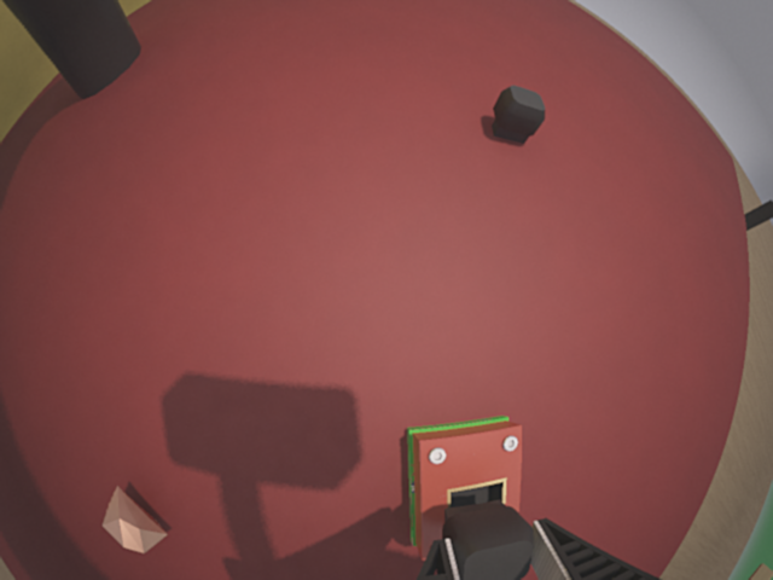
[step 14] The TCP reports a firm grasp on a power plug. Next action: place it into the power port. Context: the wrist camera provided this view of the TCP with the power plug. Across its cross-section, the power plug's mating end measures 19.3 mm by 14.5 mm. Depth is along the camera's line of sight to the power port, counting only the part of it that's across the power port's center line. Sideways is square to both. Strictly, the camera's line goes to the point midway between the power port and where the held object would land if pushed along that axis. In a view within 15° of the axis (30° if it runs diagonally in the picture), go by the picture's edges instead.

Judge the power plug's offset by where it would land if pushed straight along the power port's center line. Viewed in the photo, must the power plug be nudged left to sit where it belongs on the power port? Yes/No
No
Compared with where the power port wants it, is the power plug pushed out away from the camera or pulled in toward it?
Pushed out
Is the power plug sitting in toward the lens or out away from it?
out
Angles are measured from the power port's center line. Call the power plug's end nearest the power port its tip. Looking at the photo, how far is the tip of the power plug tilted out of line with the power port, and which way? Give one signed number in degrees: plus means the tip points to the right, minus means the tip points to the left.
5°
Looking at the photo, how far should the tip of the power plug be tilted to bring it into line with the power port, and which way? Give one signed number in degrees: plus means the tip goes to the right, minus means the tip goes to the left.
-5°
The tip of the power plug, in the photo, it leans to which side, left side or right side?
right
